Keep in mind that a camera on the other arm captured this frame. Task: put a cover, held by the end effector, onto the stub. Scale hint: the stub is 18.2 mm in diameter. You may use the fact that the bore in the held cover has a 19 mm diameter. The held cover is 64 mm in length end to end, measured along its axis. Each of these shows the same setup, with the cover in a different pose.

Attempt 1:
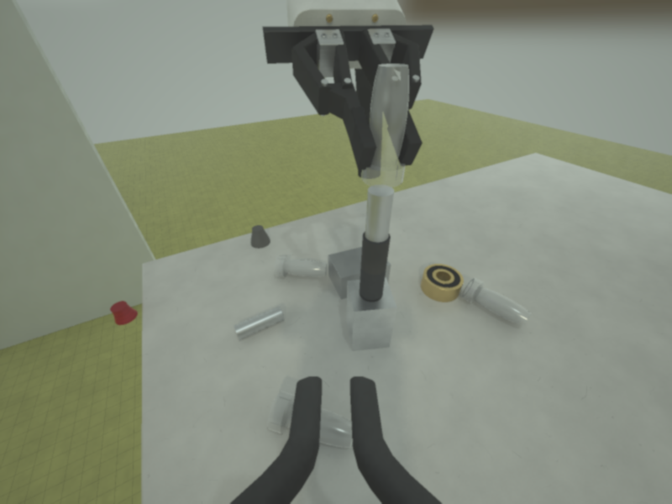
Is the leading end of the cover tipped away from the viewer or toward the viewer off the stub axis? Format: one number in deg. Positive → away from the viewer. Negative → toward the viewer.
0.0
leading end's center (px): (382, 179)
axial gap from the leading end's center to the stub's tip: 8.2 mm

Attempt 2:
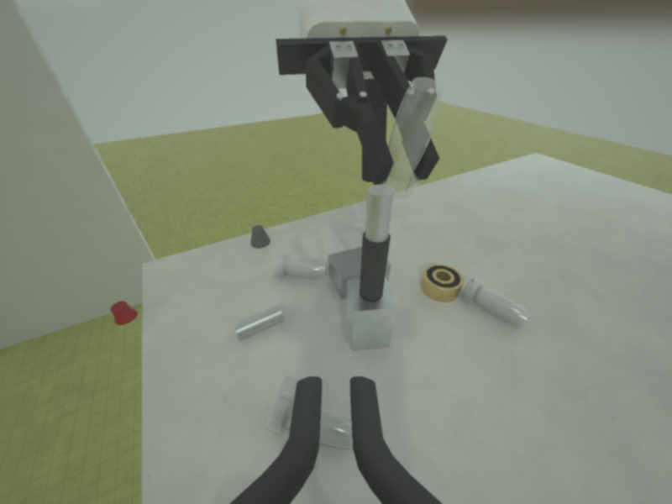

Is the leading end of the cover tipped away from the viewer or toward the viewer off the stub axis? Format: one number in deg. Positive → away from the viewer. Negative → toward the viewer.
+15.4
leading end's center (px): (393, 185)
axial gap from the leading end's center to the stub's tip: 4.9 mm

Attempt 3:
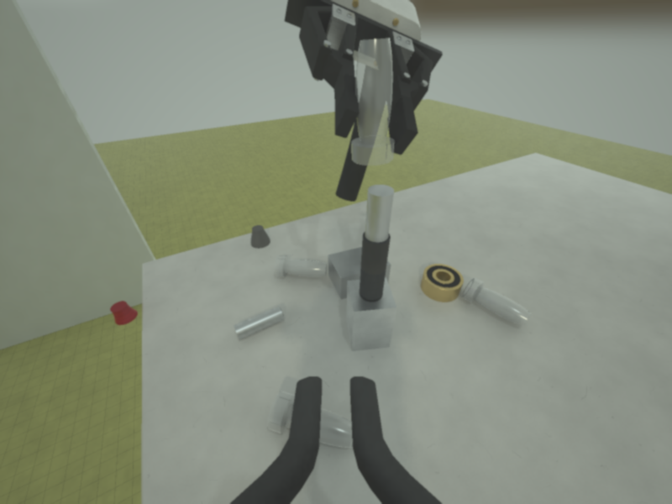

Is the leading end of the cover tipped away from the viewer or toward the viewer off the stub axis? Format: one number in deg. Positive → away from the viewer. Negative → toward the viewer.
-1.3
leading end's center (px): (372, 158)
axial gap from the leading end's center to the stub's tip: 19.3 mm

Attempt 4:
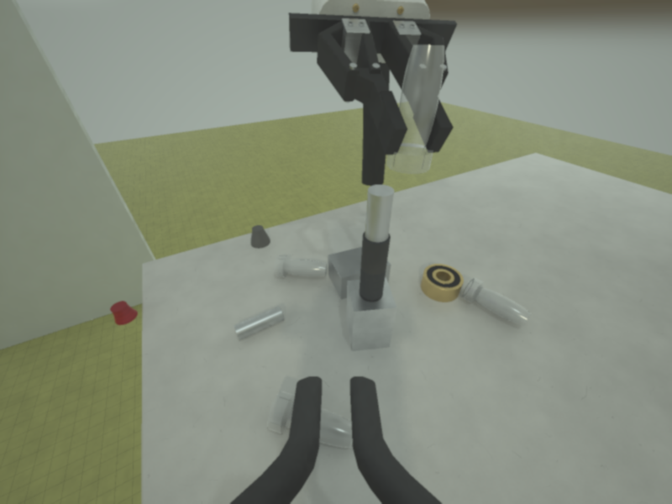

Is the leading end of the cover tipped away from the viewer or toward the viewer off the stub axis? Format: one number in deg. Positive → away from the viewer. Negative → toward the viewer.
-2.9
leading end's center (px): (407, 166)
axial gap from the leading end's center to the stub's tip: 16.5 mm

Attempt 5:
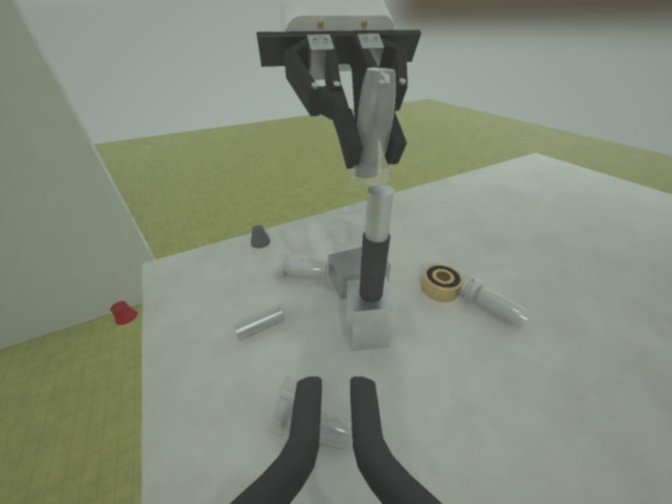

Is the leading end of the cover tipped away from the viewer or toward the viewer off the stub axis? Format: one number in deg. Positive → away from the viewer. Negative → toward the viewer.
+0.1
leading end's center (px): (368, 177)
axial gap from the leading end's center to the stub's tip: 5.6 mm
